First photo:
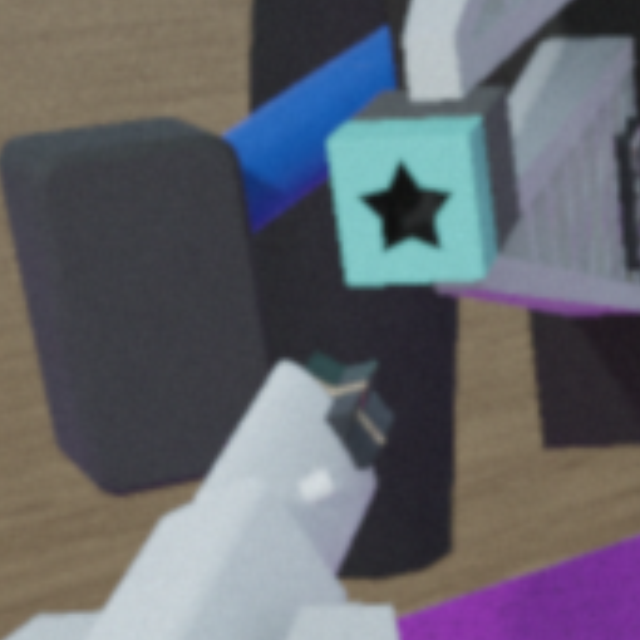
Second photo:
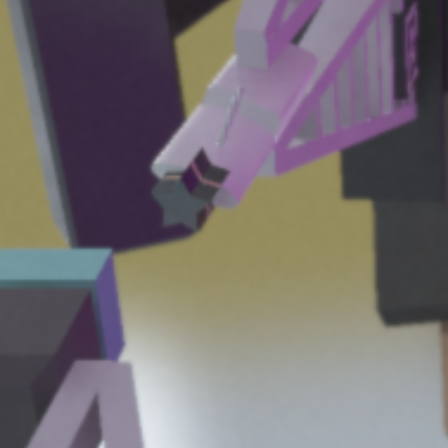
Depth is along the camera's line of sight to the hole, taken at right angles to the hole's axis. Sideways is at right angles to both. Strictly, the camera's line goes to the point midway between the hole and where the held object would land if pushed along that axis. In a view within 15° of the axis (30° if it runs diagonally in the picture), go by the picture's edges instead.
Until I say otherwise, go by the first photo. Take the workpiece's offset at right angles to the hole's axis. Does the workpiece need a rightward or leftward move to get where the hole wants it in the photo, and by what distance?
Rightward, 2 mm
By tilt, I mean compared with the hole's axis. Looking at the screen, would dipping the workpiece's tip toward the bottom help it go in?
Yes
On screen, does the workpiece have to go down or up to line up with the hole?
Up
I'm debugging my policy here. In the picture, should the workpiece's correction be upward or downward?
Upward
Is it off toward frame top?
No
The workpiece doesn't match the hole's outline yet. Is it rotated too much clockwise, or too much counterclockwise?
It's rotated too much counterclockwise.
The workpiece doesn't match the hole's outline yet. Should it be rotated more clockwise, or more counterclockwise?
It should be rotated more clockwise.
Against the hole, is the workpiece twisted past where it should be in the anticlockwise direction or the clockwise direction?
anticlockwise
